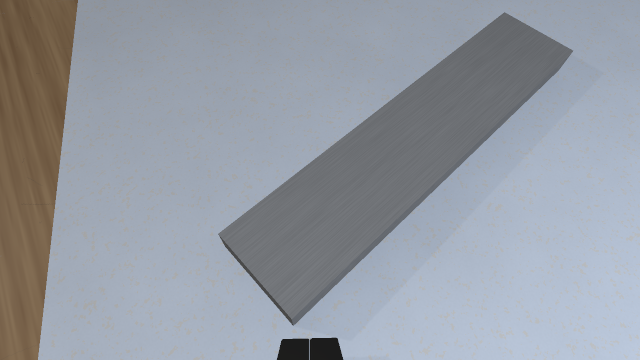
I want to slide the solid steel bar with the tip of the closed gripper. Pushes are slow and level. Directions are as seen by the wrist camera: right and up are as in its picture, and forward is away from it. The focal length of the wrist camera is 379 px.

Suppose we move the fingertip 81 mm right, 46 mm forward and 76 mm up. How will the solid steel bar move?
It slides along with almost no turn.

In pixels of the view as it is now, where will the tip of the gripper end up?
[488, 144]

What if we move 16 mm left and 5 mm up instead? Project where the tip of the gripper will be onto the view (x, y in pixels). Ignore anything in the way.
[263, 339]

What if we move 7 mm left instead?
[289, 353]

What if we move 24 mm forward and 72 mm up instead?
[311, 148]

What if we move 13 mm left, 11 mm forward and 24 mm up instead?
[274, 275]
